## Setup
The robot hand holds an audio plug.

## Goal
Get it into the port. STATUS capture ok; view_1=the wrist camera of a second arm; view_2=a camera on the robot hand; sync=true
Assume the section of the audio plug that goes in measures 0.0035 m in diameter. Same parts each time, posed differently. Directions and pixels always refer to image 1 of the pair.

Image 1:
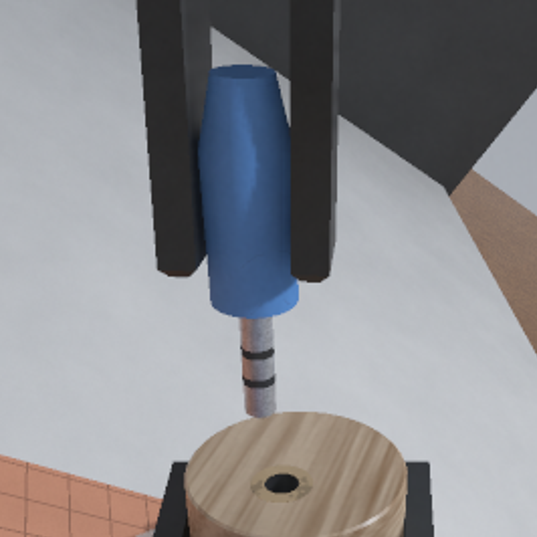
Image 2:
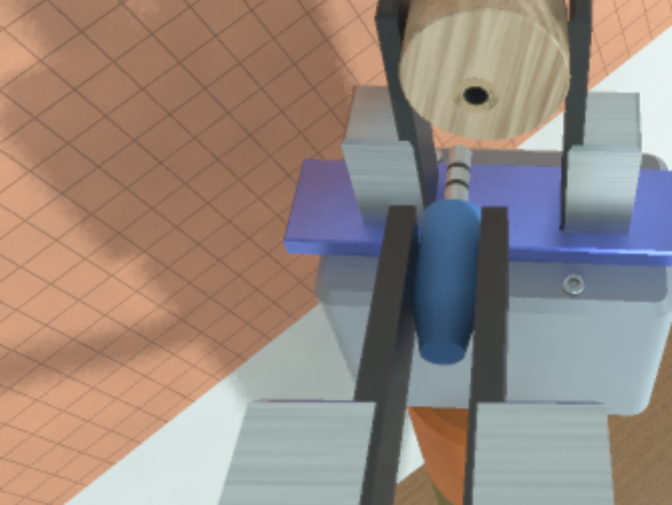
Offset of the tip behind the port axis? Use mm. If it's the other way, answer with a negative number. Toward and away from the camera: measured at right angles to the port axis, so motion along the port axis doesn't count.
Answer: -1.4
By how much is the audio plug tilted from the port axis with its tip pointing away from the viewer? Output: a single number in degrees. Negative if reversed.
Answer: 1
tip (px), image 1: (260, 412)
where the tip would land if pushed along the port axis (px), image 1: (264, 491)
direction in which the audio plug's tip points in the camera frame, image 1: [-0.03, 0.83, 0.55]

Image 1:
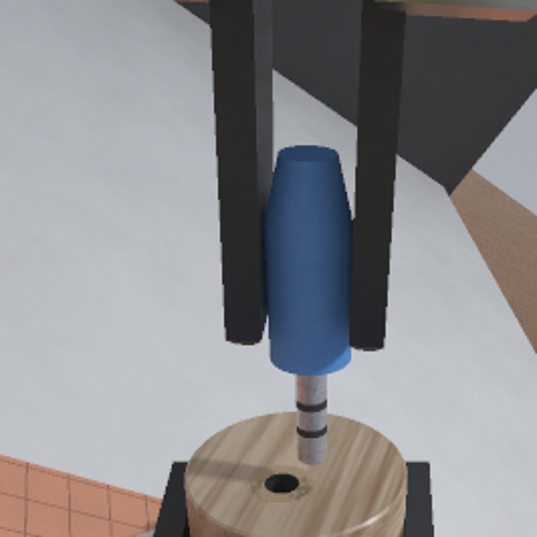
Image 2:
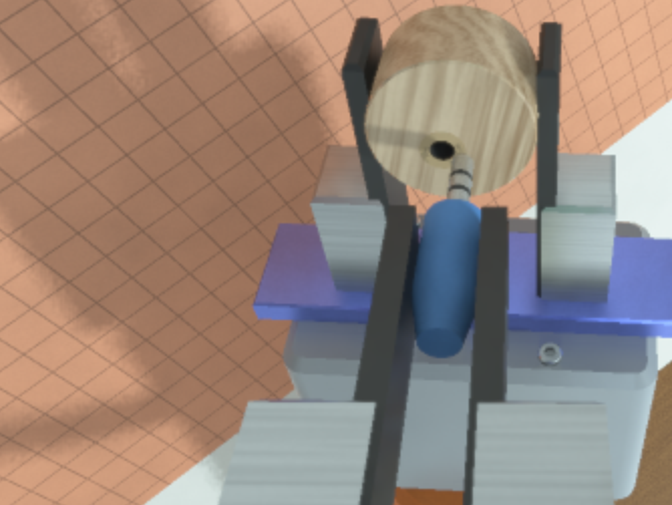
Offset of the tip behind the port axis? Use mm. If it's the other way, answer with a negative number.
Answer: 0.2
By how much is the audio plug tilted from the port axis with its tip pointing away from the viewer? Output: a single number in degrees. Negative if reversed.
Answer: 0
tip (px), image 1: (312, 459)
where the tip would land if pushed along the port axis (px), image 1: (312, 481)
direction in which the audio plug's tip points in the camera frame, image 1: [-0.03, 0.84, 0.54]
